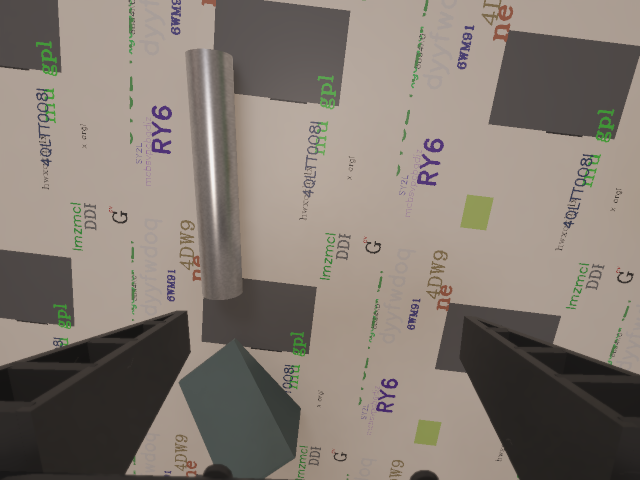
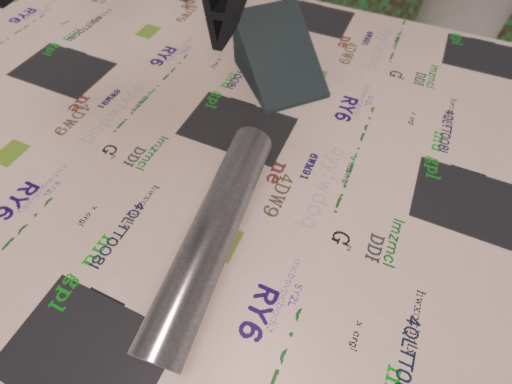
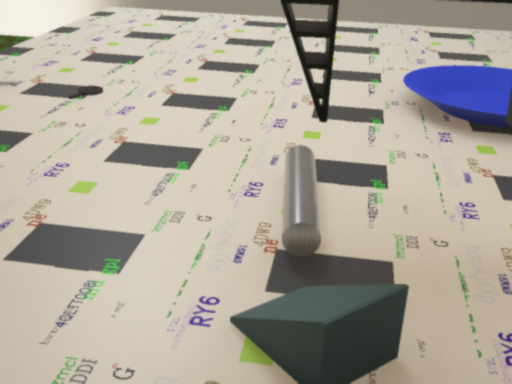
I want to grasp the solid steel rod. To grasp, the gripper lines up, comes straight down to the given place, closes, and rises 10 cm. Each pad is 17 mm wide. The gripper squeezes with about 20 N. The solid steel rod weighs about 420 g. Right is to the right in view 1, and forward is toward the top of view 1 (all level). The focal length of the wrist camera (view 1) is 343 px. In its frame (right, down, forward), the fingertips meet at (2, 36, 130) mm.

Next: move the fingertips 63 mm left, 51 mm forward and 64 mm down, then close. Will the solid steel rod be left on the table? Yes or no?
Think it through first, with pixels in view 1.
Open fingertips: (111, 185) and (304, 187)
Their height above the table: 20 mm
Way in: clear.
The fingers overlap it by 3 mm from their tips.
They meet a corner or a slope.
That's too steep for friction to hold.
Answer: Yes

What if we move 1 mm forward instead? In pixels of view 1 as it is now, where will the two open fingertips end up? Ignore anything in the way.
(188, 329) and (461, 335)

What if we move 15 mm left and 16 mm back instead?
(154, 367) and (418, 374)
